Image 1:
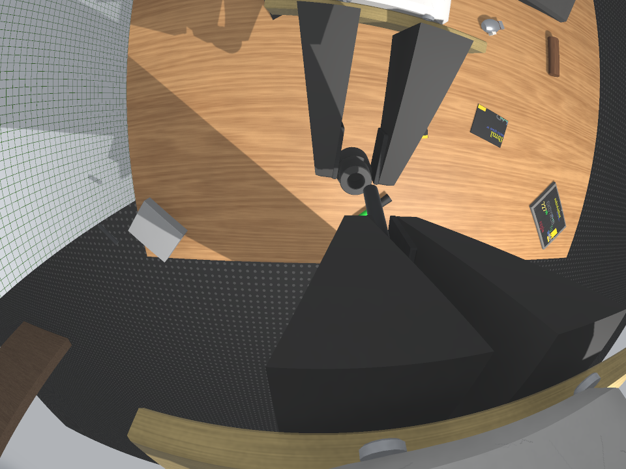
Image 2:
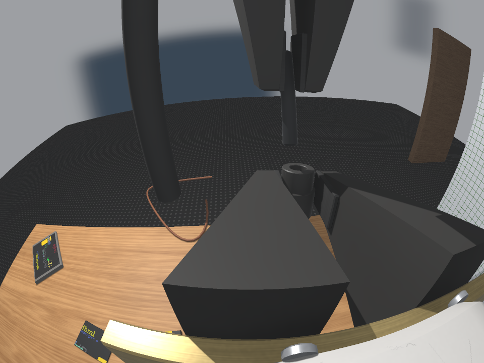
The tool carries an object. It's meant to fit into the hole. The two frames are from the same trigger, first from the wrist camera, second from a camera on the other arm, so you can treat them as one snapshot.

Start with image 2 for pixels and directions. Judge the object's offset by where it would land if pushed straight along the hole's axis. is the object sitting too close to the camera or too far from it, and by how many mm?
too close to the camera, 3.0 mm

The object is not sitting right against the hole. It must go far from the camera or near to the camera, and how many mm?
Far from the camera, by 3.0 mm.
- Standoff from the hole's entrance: 10.8 mm
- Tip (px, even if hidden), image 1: (370, 189)
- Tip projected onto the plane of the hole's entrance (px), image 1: (367, 179)
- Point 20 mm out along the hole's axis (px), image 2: (301, 124)
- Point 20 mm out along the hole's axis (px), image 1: (360, 202)

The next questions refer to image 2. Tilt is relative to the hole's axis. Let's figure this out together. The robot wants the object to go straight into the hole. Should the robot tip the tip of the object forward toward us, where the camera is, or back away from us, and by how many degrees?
Back away from us, 10.2 degrees.

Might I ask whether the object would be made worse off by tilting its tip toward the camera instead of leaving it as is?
Yes
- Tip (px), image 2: (290, 145)
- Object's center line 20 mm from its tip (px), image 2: (288, 100)
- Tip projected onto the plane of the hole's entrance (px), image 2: (288, 168)
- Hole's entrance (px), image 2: (298, 167)
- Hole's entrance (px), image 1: (355, 181)
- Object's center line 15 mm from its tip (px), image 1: (375, 213)

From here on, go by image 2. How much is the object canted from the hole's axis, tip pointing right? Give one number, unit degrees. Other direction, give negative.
5.4
